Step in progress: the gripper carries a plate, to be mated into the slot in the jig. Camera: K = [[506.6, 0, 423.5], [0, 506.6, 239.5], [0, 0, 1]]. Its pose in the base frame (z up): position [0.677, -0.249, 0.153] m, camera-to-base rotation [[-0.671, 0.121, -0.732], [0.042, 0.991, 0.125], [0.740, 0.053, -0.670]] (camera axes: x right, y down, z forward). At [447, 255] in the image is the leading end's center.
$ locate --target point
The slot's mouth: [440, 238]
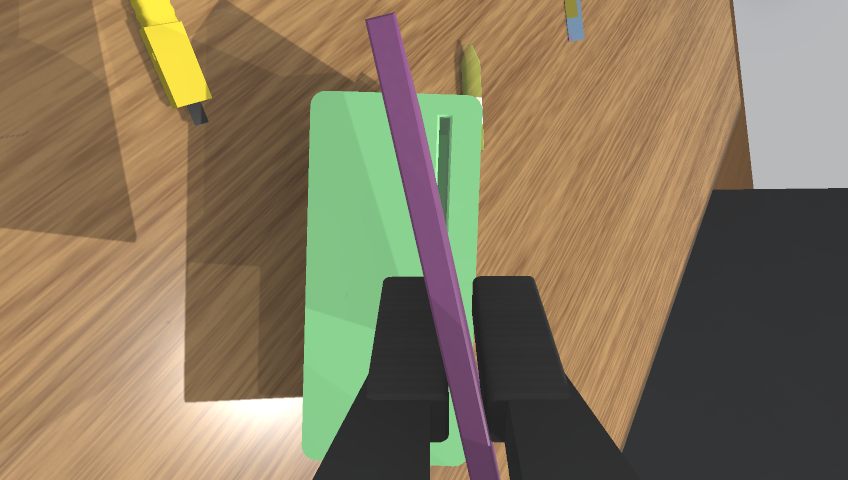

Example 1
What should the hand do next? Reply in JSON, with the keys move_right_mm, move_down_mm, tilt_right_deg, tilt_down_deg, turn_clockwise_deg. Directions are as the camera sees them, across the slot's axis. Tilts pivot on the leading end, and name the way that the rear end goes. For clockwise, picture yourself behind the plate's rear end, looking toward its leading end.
{"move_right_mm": -1.3, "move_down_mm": -3.1, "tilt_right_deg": 0, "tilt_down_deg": -6, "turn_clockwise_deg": 14}
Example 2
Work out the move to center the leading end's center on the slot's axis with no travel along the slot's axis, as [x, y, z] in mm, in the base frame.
[0.6, -3.2, -1.1]
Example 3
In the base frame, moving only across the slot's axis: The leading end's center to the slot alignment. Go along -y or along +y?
-y
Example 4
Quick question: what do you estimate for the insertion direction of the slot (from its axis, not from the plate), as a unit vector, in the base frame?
[-0.75, 0.09, -0.66]
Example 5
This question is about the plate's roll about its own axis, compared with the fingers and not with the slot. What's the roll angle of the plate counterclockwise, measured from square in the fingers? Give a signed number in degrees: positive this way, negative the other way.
12
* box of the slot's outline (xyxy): [431, 116, 450, 358]
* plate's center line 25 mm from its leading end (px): [450, 278]
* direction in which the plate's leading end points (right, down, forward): [0.02, -0.15, 0.99]
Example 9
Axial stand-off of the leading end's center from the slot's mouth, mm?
Can't tell exactly from nearly end-on: roughly 19 to 34 mm. A side view would help.
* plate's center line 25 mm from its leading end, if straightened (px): [450, 264]
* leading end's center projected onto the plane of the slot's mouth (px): [445, 249]
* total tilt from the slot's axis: 6°
